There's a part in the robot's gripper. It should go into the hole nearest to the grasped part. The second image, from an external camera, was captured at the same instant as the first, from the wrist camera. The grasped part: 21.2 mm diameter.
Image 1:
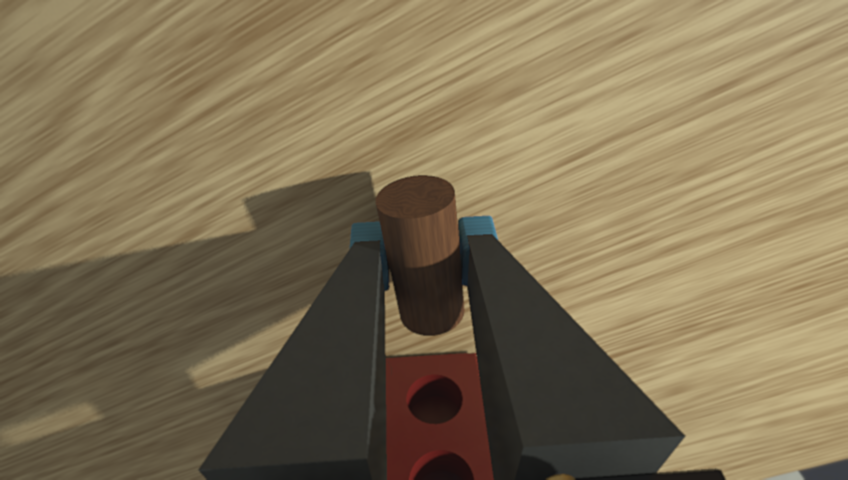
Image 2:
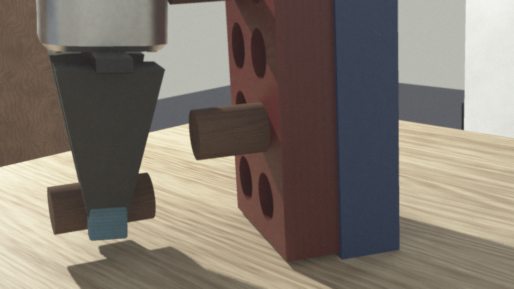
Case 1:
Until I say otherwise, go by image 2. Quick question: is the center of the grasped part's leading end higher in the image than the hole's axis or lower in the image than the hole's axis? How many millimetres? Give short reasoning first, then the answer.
Leading end at [149, 195], hole at [245, 178]
Gap along the axis ≈ 45.6 mm
Pushed straight in, it lands at [245, 181]
Its miss has a component of 3.6 px toward the bottom of the picture
Scale that way ≈ 2.12 px/mm
Offset = 3.6 / 2.12 = 1.7 mm
Answer: lower, 1.7 mm
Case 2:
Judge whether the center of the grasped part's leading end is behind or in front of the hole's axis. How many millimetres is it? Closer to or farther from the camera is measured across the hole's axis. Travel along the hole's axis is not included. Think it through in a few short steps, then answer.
Image 2: leading end at [149, 195], hole at [245, 178]
Image 1: leading end at [432, 310], hole at [434, 398]
Let g be the gap along the axis, d the offset away from image 2's camera, and s the offset downward in image 2
s ≈ 1.7 mm
In image 2 it looks 44.3 mm out along the axis: 0.97 g + 0.25 d = 44.3
In image 1 it looks -0.1 mm across the axis (right is positive): 0.94 d - 0.35 s = -0.1
Solving: g = 45.5 mm, d = 0.5 mm
Answer: behind, 0.5 mm
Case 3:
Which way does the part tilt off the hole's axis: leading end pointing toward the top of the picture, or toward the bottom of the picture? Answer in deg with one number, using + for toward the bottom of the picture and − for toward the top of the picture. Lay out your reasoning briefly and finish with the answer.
Leading end at [149, 195]
30 mm back along its center line: [83, 205]
If it were straight, that would be at [82, 204]
The difference has a component of 1.3 px toward the bottom of the picture
At about 2.26 px/mm, that's 1.3 / 2.26 = 0.6 mm
Its tail end leans asin(0.6 / 30) = 1° that way, so its leading end points toward the top of the picture
Answer: -1
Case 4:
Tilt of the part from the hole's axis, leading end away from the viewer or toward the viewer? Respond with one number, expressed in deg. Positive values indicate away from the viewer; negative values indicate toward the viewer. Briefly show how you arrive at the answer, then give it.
If it were straight, the part would be seen about 83° from end-on
It's seen about 78° from end-on
Its tail end leans 83 - 78 = 5° toward the viewer, so its leading end points away from the viewer
Answer: 5
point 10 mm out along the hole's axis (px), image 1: [434, 382]
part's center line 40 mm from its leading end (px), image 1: [416, 208]
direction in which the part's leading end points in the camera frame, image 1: [0.11, 0.79, 0.61]
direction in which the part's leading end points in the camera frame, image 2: [0.93, -0.13, 0.35]
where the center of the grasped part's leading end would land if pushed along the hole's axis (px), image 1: [434, 394]
